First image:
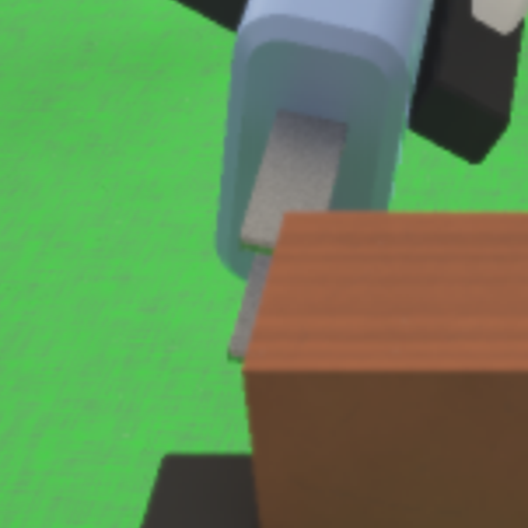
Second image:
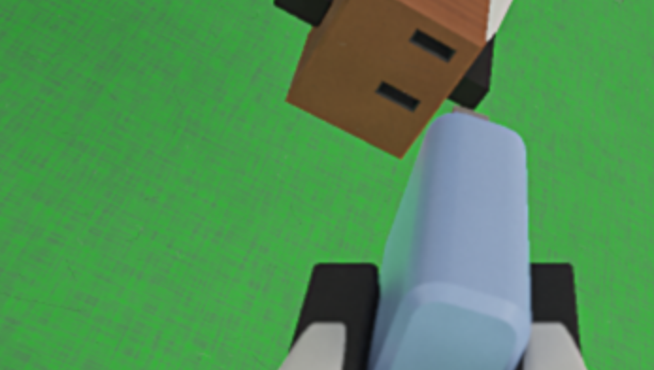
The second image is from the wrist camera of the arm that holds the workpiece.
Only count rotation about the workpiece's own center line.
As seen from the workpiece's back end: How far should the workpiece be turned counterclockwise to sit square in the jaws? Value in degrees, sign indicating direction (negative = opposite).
+20
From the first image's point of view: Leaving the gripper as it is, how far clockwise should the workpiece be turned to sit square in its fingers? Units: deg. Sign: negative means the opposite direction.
+20
